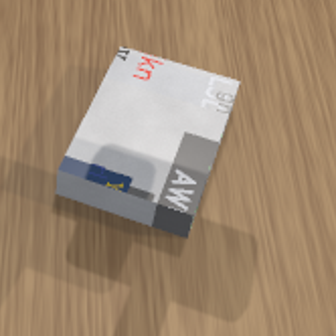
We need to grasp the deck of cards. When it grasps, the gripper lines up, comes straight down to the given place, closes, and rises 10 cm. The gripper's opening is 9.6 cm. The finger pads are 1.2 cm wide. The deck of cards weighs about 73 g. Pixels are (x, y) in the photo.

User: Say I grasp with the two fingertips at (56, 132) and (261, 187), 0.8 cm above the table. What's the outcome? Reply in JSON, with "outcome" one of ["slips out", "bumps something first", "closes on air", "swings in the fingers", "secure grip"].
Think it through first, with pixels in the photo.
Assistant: Way in: clear.
The fingers overlap it by 0.9 cm from their tips.
Width at the pads: 6.1 cm
Once gripped, the pads press on it head-on.
Weight: about 73 g
Center of mass: (151, 135), 1.3 cm horizontally from the middle of where it's gripped
The pads can hold that.
Answer: {"outcome": "secure grip"}
